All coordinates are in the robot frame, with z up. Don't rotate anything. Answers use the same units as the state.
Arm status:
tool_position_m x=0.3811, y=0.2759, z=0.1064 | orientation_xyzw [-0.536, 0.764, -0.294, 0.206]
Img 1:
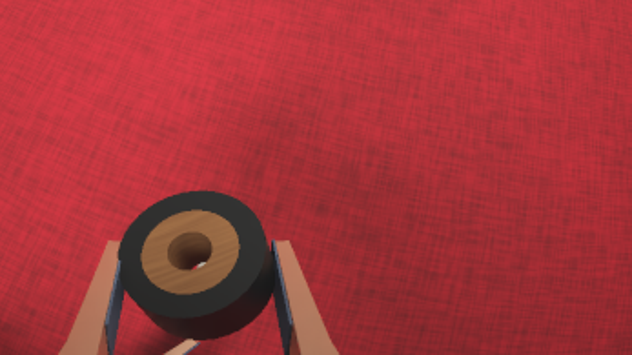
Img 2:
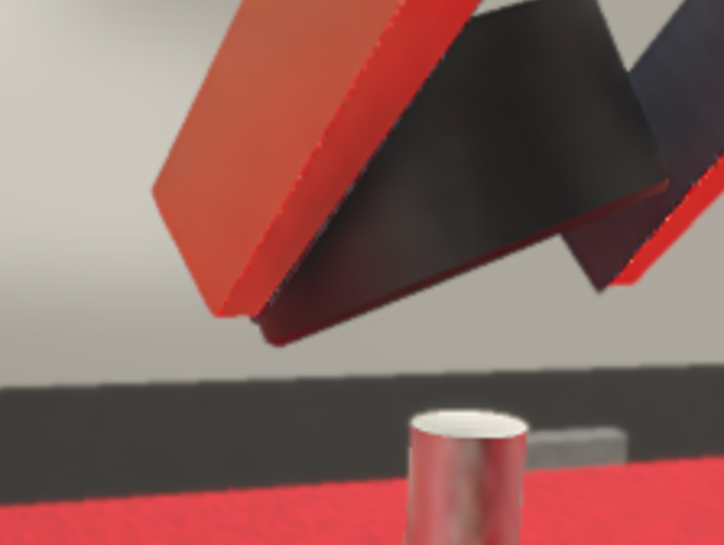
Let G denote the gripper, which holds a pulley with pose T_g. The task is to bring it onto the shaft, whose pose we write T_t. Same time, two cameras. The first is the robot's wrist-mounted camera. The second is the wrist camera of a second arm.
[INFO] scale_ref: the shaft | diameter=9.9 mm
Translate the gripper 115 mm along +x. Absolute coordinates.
x=0.4961, y=0.2759, z=0.1064
